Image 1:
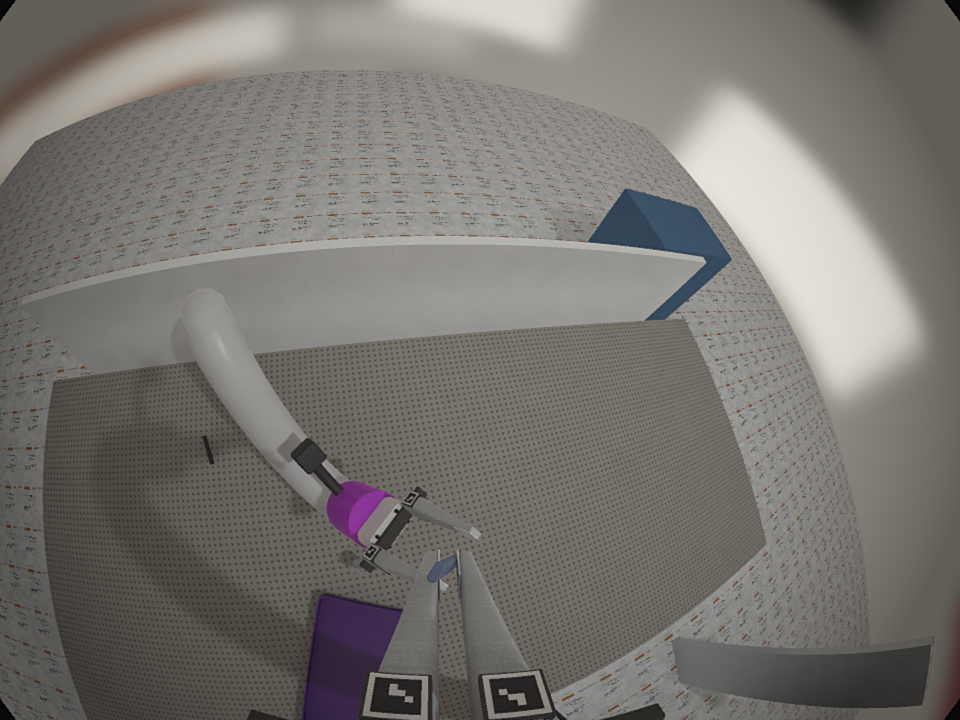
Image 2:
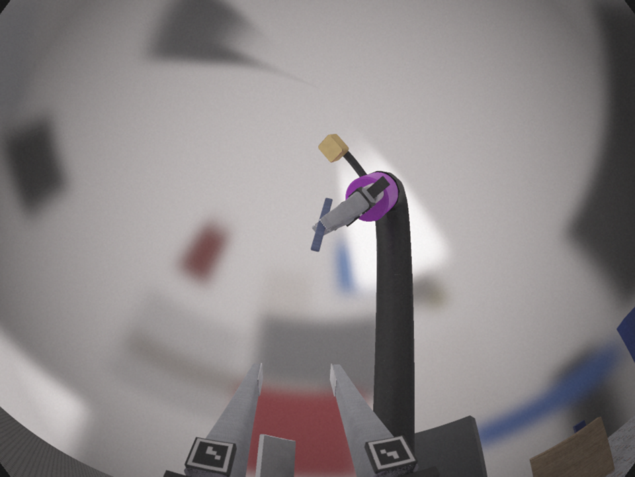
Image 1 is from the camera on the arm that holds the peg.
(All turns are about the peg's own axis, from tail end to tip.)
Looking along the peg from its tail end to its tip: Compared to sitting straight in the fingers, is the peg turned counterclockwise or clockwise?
Clockwise
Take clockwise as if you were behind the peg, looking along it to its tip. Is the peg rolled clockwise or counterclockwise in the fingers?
Clockwise
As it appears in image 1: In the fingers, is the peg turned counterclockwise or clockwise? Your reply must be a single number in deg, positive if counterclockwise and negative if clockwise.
-31
